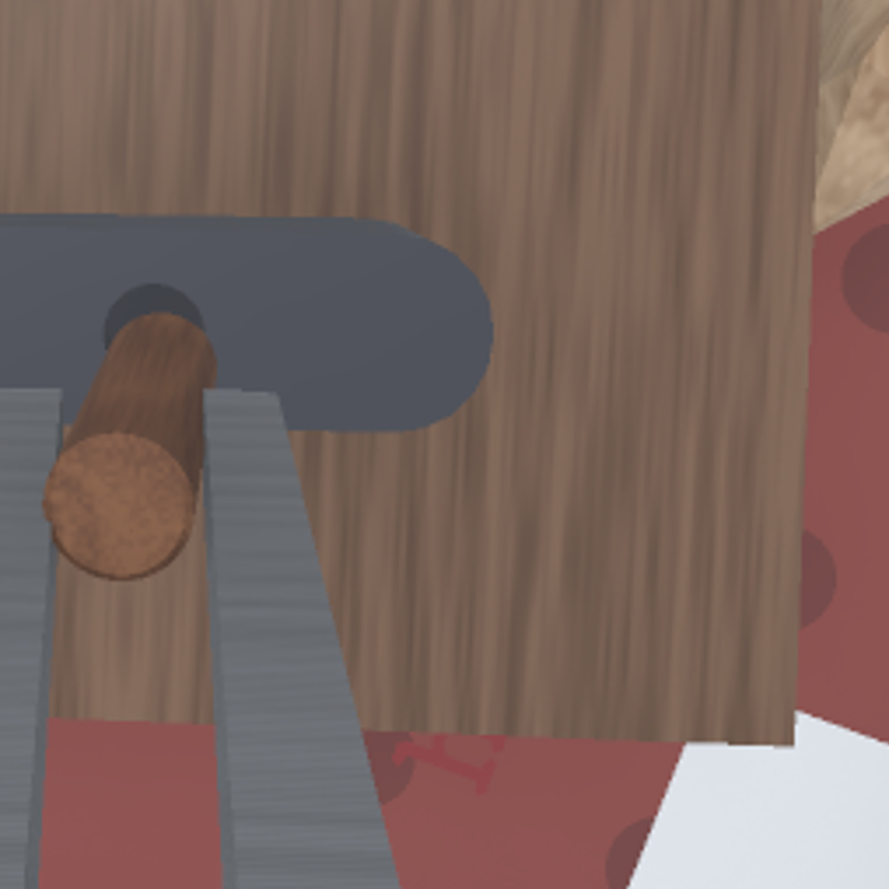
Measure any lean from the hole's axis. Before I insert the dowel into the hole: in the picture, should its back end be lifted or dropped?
Lifted

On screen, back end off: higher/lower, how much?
Lower, 3°

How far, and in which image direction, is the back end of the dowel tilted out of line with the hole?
4° to the left
